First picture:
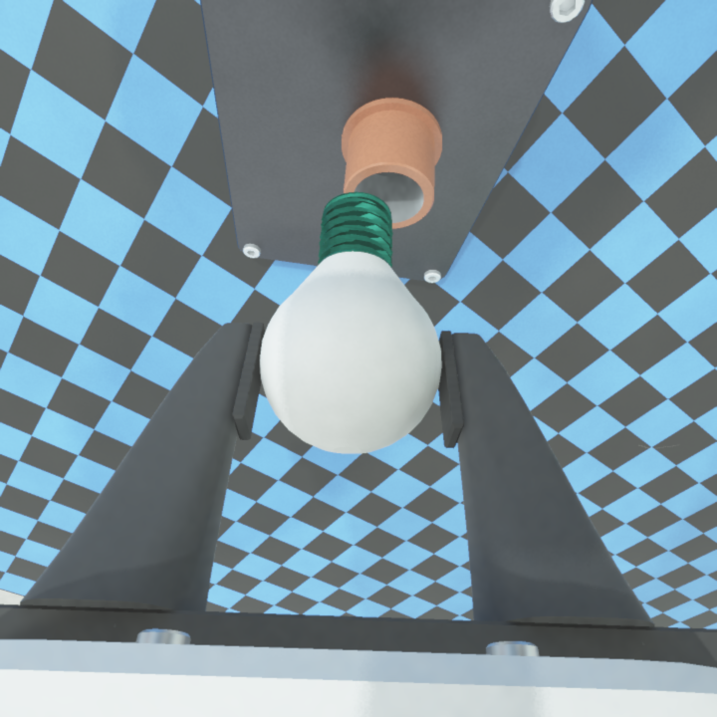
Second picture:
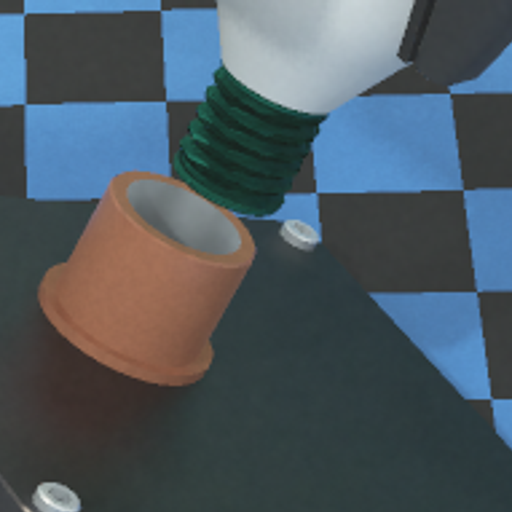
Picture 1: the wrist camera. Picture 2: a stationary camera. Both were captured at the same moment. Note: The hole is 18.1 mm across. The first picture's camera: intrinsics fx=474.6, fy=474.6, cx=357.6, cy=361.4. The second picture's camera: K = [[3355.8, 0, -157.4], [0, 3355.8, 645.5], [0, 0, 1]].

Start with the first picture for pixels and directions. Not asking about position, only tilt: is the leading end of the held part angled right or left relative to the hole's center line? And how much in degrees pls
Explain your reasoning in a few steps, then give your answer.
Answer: Leading end at (357, 215)
50 mm back along its center line: (348, 417)
If it were straight, that would be at (338, 417)
The difference has a component of 9.9 px right
At about 5.16 px/mm, that's 9.9 / 5.16 = 1.9 mm
Its rear end leans asin(1.9 / 50) = 2° that way, so its leading end points left
So: left, 2°
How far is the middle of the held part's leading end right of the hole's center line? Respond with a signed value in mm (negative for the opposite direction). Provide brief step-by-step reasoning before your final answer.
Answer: Leading end at (357, 215), hole at (388, 199)
Gap along the axis ≈ 10.6 mm
Pushed straight in, it lands at (360, 182)
Its miss has a component of 29.2 px left
Scale that way ≈ 3.98 px/mm
Offset = 29.2 / 3.98 = 7.3 mm
So: -7.3
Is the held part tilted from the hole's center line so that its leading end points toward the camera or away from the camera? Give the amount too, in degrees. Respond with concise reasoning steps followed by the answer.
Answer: If it were straight, the held part would be seen about 49° from end-on
It's seen about 48° from end-on
Its rear end leans 49 - 48 = 1° toward the camera, so its leading end points away from the camera
So: away, 1°
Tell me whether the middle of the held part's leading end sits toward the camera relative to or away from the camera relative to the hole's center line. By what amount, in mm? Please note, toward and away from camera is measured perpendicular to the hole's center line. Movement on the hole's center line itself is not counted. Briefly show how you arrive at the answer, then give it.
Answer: The first picture: leading end at (357, 215), hole at (388, 199)
The second picture: leading end at (224, 185), hole at (183, 216)
Let g be the gap along the axis, d the offset away from the first picture's camera, and s the offset to the right in the first picture
s ≈ -7.3 mm
In the first picture it looks 4.0 mm out along the axis: 0.73 g + 0.68 d + 0.03 s = 4.0
In the second picture it looks 2.9 mm across the axis (right is positive): 0.59 d - 0.81 s = 2.9
Solving: g = 10.5 mm, d = -5.1 mm
So: toward, 5.1 mm
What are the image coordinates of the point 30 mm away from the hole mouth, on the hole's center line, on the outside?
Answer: (382, 299)
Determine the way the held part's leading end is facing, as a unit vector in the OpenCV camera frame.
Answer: [0.03, -0.91, 0.41]
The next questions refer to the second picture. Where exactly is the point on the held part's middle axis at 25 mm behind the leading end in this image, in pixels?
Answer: (304, 29)
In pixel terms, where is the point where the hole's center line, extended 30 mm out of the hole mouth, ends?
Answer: (281, 38)
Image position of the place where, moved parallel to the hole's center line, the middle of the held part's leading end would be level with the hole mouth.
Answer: (190, 247)
